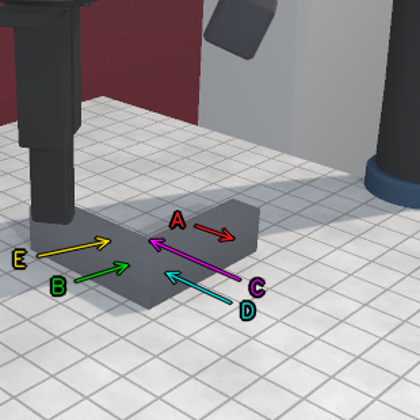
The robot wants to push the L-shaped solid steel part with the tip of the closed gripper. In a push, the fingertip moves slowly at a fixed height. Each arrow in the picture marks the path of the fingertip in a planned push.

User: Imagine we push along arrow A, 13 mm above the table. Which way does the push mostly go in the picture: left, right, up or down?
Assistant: right

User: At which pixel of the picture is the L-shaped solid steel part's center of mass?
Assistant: (145, 247)

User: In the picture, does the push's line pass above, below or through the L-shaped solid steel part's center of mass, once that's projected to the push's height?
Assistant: Above it

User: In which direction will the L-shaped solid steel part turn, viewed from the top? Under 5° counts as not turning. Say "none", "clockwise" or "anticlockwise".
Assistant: clockwise
